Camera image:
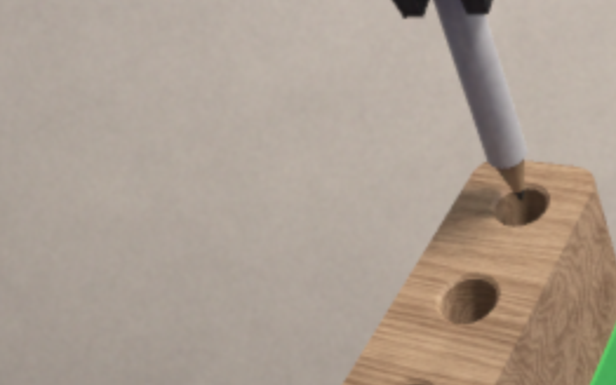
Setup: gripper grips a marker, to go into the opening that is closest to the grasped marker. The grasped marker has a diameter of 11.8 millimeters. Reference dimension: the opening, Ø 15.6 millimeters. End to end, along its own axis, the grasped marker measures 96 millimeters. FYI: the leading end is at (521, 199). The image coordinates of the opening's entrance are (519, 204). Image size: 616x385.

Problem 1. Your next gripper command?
It's lined up and straight, so slide it straight in.
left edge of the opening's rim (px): (494, 212)
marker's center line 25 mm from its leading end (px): (500, 133)
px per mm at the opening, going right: 3.5
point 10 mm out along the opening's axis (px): (511, 178)
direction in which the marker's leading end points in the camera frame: [0.26, 0.82, 0.51]
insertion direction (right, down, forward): [0.26, 0.82, 0.51]
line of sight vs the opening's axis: 48°
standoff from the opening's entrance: 1.5 mm
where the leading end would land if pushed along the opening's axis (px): (522, 203)
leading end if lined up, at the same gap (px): (518, 200)
